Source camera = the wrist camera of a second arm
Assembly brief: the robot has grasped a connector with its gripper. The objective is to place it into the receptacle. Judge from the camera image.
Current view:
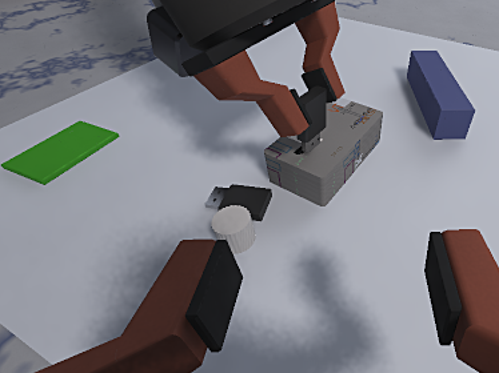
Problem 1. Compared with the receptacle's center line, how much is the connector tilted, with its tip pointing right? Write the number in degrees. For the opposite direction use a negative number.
-2

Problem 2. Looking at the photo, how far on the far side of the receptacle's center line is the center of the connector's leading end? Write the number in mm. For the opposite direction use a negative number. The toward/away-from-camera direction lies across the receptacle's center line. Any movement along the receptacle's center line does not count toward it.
-3.2

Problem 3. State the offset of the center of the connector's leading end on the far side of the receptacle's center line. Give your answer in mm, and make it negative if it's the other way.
-3.2
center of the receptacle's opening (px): x=304, y=147
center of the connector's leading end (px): x=312, y=146
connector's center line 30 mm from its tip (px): x=311, y=99
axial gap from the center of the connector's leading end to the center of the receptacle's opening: 3.5 mm
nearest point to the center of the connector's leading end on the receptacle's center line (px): x=303, y=143
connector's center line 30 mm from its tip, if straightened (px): x=309, y=100
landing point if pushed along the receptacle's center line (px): x=312, y=150
